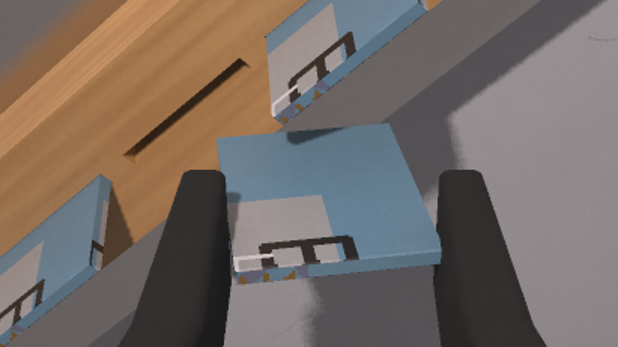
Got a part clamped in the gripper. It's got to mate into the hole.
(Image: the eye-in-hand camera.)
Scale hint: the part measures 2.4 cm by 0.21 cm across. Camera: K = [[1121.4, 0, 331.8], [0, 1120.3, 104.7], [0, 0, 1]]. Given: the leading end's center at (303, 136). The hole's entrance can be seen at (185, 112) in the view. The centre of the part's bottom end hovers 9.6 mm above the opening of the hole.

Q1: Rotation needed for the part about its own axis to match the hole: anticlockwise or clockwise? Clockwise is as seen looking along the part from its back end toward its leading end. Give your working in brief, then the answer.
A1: Across its leading end, its midline runs from (216, 144) to (388, 129)
Matched to the hole, that would run from (242, 192) to (366, 79)
So it's rolled about 42° clockwise
=> anticlockwise
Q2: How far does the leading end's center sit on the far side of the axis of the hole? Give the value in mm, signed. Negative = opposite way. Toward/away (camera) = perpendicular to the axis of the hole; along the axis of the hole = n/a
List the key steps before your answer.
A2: Leading end at (303, 136), hole at (185, 112)
Gap along the axis ≈ 9.6 mm
Pushed straight in, it lands at (299, 97)
Its miss has a component of 11.2 px nearer to the camera
Scale that way ≈ 5.63 px/mm
Offset = 11.2 / 5.63 = 2.0 mm
=> -2.0
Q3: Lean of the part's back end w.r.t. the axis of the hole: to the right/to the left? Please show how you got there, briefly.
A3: Leading end at (303, 136)
30 mm back along its center line: (338, 257)
If it were straight, that would be at (320, 289)
The difference has a component of 17.6 px to the right
At about 8.61 px/mm, that's 17.6 / 8.61 = 2.0 mm
Its back end leans asin(2.0 / 30) = 4° that way, so its leading end points to the left
=> right
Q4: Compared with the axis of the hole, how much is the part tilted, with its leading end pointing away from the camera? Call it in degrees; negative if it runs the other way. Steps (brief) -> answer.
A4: If it were straight, the part would be seen about 37° from end-on
It's seen about 29° from end-on
Its back end leans 37 - 29 = 8° nearer to the camera, so its leading end points further from the camera
=> 8
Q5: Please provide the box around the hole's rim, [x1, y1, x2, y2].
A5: [122, 57, 251, 164]
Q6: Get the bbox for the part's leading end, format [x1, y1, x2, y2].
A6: [216, 122, 388, 150]
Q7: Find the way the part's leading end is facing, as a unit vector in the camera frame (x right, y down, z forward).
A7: [-0.16, -0.44, 0.88]
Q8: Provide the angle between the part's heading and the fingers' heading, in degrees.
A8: 9
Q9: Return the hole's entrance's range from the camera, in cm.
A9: 16.4 cm
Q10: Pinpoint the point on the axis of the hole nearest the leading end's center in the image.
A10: (184, 152)
